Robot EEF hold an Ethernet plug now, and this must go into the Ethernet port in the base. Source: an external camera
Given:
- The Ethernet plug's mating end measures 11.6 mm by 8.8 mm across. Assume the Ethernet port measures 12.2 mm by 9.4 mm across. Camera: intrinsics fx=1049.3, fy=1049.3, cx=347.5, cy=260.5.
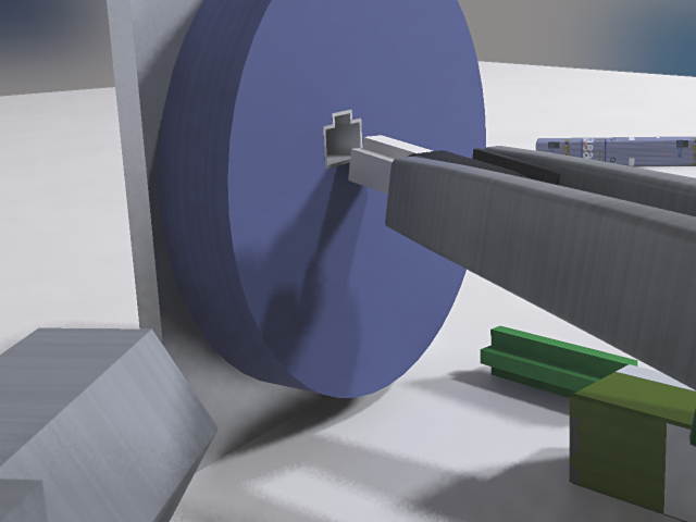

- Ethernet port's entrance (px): [343, 143]
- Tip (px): [369, 161]
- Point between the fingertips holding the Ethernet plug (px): [441, 183]
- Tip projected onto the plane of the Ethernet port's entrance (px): [356, 161]
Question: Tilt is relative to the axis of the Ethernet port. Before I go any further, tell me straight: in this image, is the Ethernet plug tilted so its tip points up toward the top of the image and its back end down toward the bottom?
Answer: Yes
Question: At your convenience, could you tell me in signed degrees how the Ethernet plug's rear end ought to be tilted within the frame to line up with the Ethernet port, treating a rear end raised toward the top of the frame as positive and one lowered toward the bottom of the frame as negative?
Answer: +11°
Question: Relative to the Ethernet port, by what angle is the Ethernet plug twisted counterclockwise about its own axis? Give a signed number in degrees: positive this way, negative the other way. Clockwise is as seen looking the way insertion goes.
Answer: -2
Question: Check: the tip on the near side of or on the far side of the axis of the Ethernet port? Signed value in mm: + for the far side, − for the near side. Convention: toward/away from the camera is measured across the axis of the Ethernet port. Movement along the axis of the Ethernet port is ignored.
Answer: 5
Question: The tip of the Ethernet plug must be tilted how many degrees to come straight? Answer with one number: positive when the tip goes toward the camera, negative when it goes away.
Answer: +11°
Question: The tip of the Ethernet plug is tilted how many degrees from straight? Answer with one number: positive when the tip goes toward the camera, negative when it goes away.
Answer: -11°
